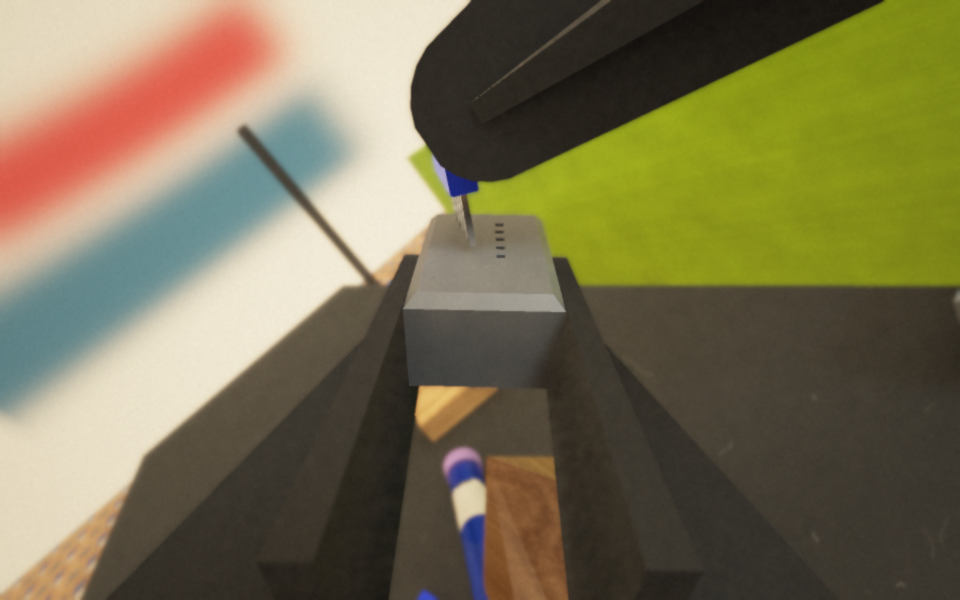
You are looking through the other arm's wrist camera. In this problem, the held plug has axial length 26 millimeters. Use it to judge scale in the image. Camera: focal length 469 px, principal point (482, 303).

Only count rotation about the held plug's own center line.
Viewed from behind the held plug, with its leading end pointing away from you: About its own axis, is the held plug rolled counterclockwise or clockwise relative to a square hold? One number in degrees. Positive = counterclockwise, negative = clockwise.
13

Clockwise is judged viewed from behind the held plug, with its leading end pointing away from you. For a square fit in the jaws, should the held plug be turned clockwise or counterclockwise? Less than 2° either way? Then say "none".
clockwise

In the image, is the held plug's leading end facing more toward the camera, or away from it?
away
